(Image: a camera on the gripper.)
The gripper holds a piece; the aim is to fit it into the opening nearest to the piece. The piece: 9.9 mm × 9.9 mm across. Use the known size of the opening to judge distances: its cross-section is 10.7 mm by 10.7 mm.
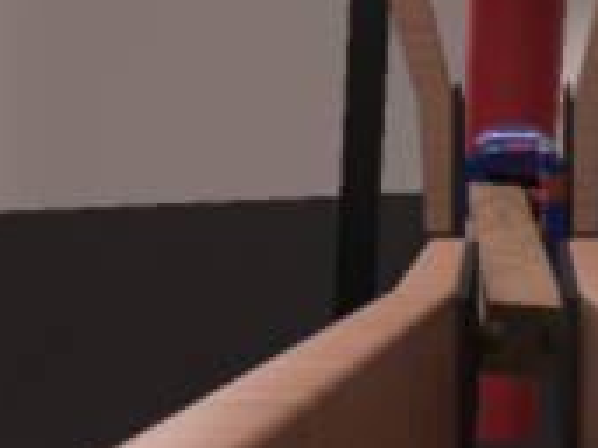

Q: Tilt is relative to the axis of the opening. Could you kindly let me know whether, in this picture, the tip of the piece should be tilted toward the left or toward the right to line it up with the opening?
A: The tip should be tilted toward the right.
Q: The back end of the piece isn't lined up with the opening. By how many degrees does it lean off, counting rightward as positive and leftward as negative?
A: +4°
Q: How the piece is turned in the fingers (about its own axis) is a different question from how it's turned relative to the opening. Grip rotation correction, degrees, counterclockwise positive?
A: +6°
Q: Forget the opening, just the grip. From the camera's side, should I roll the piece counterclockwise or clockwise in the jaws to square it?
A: counterclockwise
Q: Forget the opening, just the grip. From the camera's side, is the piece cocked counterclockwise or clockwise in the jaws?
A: clockwise
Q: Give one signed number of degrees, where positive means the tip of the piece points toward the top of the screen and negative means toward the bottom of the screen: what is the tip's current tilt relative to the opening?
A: 3
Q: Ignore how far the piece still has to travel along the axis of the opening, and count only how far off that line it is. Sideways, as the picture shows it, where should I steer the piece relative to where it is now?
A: Further right
